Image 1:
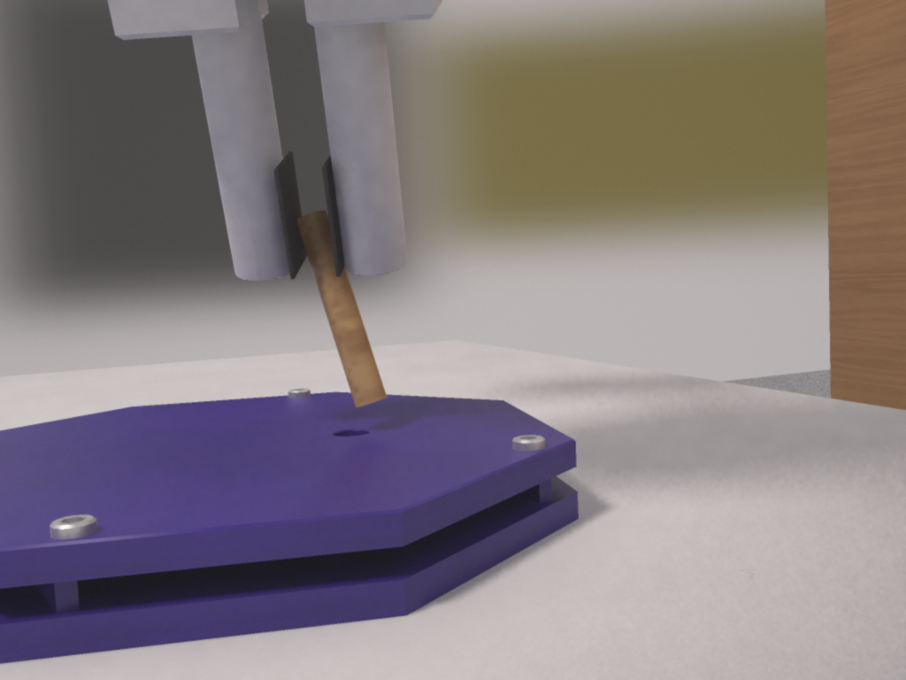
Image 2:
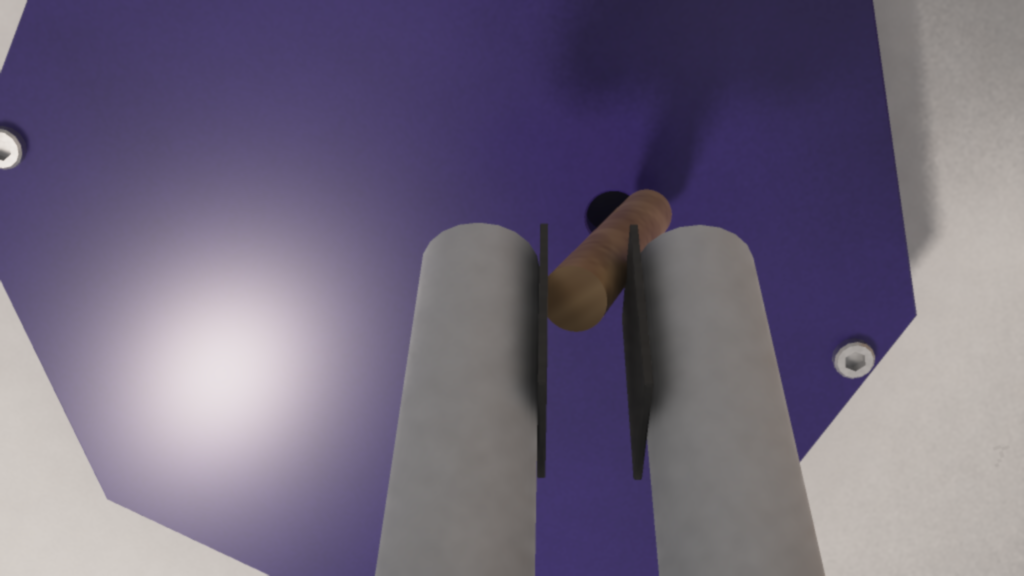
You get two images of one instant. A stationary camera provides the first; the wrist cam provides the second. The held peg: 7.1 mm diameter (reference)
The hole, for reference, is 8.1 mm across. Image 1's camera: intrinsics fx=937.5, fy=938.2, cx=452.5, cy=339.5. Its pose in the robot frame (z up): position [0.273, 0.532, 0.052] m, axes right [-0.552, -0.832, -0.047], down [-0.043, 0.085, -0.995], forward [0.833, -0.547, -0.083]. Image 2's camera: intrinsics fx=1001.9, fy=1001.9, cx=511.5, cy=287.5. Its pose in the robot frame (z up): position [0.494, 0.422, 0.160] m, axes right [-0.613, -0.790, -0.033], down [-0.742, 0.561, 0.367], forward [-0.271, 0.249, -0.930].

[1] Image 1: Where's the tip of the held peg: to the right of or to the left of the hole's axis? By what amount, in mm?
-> 5 mm right

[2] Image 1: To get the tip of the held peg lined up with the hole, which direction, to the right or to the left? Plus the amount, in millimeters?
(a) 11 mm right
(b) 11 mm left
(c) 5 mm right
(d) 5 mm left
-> d

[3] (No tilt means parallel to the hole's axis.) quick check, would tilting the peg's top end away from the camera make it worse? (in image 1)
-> yes

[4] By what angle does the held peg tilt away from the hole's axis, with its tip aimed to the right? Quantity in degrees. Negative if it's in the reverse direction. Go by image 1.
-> 15

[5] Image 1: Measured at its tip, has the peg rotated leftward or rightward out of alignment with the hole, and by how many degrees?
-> Rightward, 15°

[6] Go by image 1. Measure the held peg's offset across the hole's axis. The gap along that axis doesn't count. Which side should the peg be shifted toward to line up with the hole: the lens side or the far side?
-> the lens side

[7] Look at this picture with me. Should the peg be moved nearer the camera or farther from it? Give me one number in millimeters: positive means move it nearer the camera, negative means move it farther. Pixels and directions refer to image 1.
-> +2 mm
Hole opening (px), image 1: [351, 432]
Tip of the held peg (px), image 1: [371, 402]
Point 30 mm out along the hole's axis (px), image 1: [343, 293]
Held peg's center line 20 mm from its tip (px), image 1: [343, 315]
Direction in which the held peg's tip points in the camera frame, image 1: [0.31, 0.95, -0.02]
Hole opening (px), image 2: [613, 217]
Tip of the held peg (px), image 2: [646, 214]
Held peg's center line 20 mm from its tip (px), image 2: [618, 247]
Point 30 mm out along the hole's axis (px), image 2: [628, 291]
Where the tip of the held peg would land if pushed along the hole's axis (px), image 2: [643, 202]
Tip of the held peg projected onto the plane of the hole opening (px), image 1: [373, 429]

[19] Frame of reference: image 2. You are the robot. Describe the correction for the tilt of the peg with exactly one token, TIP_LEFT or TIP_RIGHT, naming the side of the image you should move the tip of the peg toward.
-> TIP_LEFT

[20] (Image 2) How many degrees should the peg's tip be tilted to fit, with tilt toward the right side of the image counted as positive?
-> -14°

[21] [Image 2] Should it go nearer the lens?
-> No

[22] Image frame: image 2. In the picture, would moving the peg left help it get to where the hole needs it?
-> Yes

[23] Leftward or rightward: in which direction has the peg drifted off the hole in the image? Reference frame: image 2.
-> Rightward
